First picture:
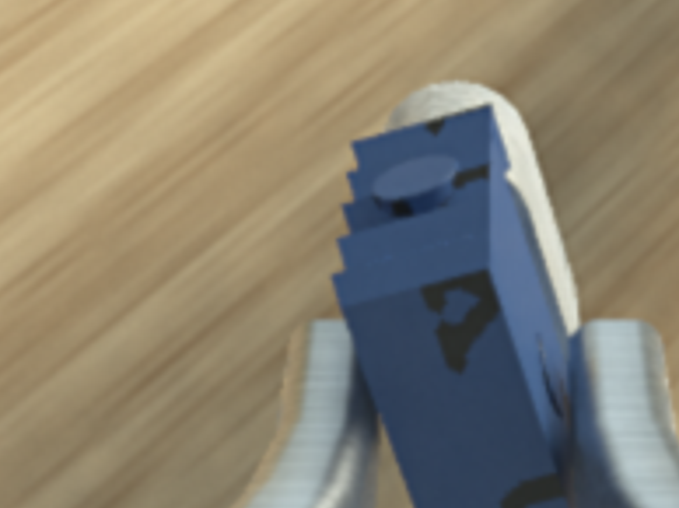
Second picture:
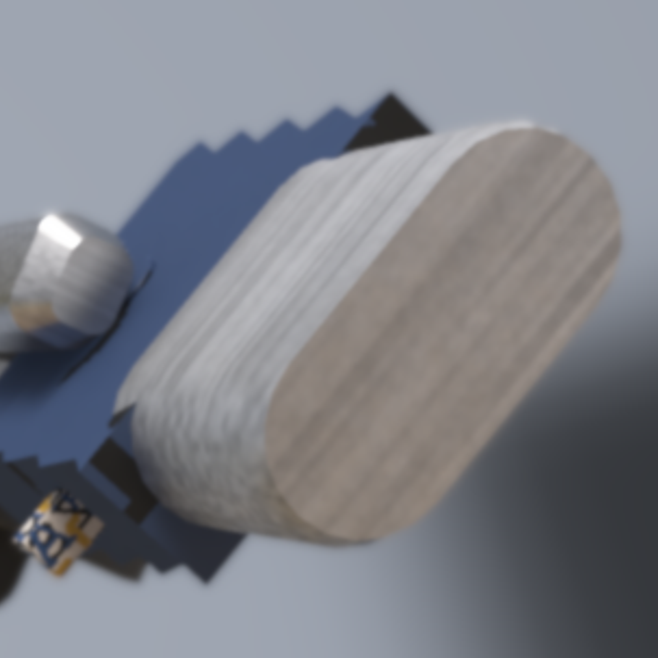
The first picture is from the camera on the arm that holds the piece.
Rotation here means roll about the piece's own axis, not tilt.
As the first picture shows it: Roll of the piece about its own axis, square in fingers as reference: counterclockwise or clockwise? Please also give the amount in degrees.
17° counterclockwise
